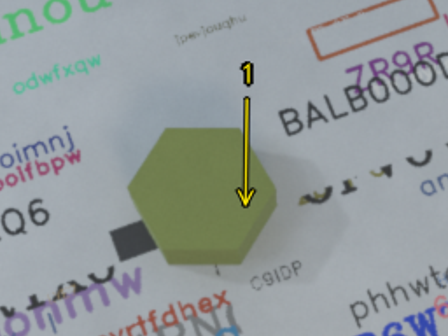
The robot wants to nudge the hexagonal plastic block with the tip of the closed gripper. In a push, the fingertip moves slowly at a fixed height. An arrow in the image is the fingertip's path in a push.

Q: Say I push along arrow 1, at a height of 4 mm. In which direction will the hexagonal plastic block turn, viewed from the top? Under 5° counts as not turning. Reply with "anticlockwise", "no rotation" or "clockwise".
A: clockwise
